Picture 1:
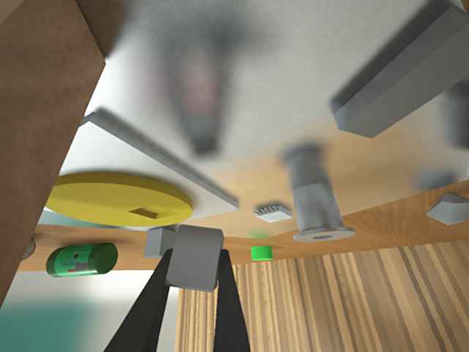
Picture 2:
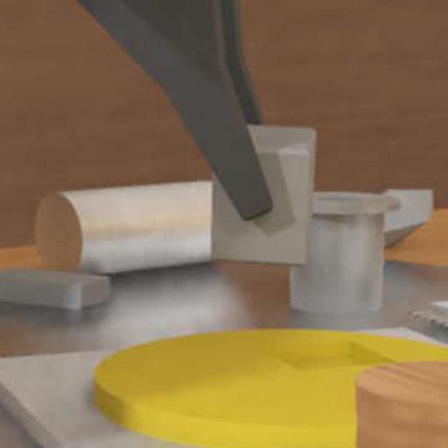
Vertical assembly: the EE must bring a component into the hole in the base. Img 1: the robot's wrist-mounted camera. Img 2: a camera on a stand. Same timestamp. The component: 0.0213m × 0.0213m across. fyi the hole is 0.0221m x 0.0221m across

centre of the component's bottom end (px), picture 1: x=204, y=230
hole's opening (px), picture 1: x=154, y=212
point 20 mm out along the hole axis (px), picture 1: x=149, y=245
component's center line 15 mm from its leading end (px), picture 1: x=198, y=260
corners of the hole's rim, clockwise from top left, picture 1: x=127, y=211, x=152, y=204, x=179, y=213, x=155, y=219
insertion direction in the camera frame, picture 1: [-0.05, -0.88, 0.47]
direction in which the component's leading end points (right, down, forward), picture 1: [0.12, -0.89, 0.43]
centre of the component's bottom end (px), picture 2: x=262, y=250
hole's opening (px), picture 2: x=326, y=354
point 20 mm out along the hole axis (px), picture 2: x=328, y=260
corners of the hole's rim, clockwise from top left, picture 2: x=257, y=347, x=350, y=340, x=398, y=362, x=300, y=370
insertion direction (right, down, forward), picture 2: [-0.01, 0.97, 0.23]
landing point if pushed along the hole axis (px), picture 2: x=261, y=319
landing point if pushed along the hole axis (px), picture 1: x=204, y=201
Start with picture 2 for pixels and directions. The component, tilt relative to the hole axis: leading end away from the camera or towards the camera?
away
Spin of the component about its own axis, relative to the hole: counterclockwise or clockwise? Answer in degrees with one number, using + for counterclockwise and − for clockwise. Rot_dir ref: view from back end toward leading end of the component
-28
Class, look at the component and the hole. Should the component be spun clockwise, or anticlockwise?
anticlockwise
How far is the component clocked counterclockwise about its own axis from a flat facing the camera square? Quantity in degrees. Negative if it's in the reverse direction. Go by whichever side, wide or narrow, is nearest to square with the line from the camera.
-5
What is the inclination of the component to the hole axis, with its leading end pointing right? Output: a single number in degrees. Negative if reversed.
-1
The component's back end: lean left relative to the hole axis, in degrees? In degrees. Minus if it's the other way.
-1
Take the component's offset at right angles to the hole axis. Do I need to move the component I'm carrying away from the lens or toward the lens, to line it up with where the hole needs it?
I need to move it toward the lens.
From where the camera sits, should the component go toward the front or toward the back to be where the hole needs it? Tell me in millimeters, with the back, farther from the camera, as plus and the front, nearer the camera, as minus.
-35.9 mm
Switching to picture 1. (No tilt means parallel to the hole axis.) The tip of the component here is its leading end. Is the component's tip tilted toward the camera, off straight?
Yes.
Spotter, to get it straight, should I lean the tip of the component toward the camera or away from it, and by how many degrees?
Away from the camera, 5°
